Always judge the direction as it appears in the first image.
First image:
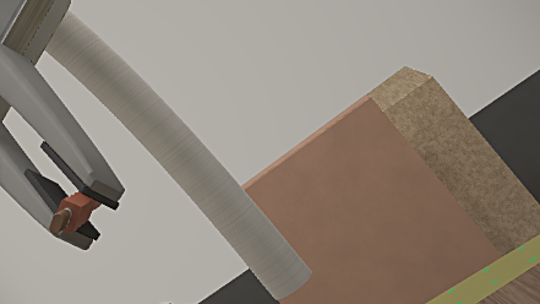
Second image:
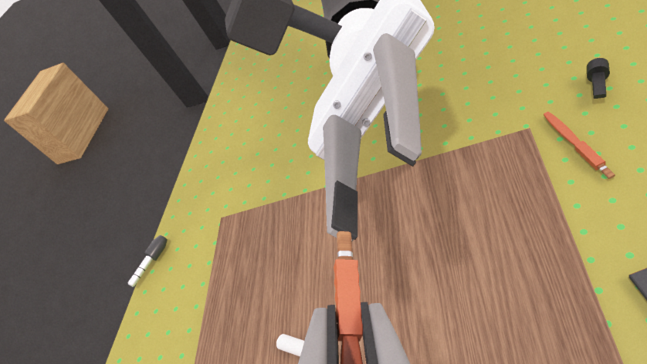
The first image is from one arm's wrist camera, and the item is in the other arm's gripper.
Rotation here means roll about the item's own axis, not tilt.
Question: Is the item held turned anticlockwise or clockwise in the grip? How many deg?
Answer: 11.0° anticlockwise
